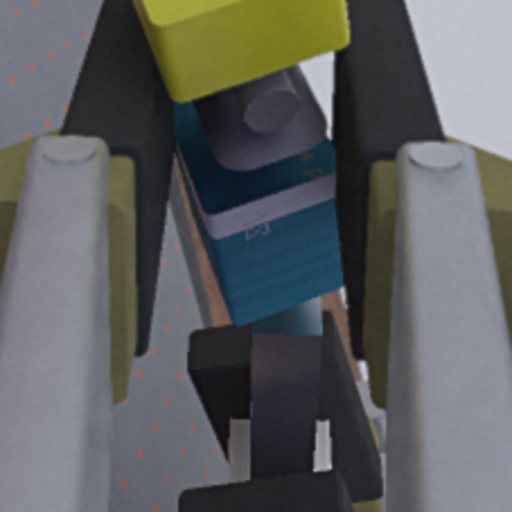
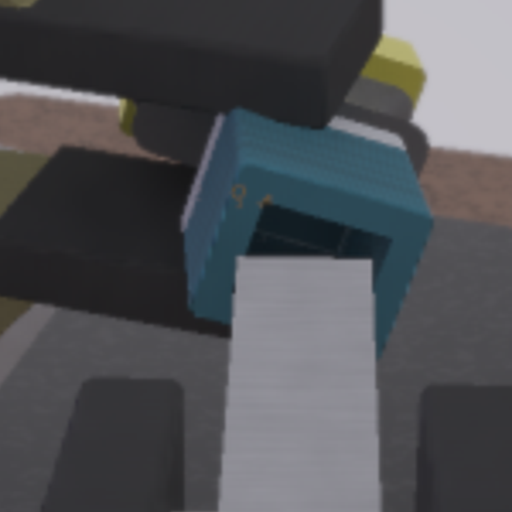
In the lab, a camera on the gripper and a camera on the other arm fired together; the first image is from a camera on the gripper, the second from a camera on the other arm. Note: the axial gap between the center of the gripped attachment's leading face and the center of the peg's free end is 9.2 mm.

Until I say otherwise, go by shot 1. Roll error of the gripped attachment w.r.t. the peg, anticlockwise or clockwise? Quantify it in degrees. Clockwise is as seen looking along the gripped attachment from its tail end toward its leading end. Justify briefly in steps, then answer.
Across its leading end, its midline runs from (210, 266) to (332, 222)
Matched to the peg, that would run from (207, 249) to (336, 239)
So it's rolled about 19° anticlockwise
Final answer: anticlockwise, 19°

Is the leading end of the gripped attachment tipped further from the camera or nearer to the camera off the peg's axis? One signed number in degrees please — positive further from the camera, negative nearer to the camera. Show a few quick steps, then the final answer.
If it were straight, the gripped attachment would be seen about 42° from end-on
It's seen about 37° from end-on
Its tail end leans 42 - 37 = 5° nearer to the camera, so its leading end points further from the camera
Final answer: 5

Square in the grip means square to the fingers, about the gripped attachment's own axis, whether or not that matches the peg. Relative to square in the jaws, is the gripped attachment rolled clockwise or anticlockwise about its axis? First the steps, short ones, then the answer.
Across its leading end, its midline runs from (210, 266) to (332, 222)
Square in the fingers, that would run from (207, 248) to (336, 239)
So it's rolled about 19° anticlockwise
Final answer: anticlockwise

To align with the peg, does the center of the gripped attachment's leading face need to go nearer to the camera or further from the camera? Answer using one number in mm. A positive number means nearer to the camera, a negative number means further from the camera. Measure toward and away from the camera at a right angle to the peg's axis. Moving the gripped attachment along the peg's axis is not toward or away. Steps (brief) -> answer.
Shot 1: leading end at (271, 244), peg at (286, 296)
Shot 2: leading end at (311, 266), peg at (303, 299)
Let g be the gap along the axis, d the offset away from shot 1's camera, and s the offset to the right in shot 1
s ≈ -2.2 mm
In shot 1 it looks 6.4 mm out along the axis: 0.64 g + 0.77 d + 0.01 s = 6.4
In shot 2 it looks 0.7 mm across the axis (right is positive): 1.0 d - 0.03 s = 0.7
Solving: g = 9.3 mm, d = 0.6 mm
Final answer: 0.6

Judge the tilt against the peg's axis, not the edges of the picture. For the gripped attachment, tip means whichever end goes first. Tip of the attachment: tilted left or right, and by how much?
Right by 8°

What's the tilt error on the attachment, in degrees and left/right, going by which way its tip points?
8° right
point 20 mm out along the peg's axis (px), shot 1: (290, 189)
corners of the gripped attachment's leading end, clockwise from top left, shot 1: (189, 209), (305, 167), (360, 282), (234, 329)
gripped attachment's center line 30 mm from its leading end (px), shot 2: (286, 155)
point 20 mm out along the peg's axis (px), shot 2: (305, 190)
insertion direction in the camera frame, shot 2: [-0.02, 0.53, -0.84]
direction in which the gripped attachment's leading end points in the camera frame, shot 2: [0.08, 0.41, -0.91]
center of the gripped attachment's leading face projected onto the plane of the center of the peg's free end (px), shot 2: (311, 319)
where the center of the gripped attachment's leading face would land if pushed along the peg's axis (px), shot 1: (270, 291)

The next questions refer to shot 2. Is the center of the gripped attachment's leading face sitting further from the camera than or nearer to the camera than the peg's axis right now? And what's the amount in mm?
further, 2.2 mm
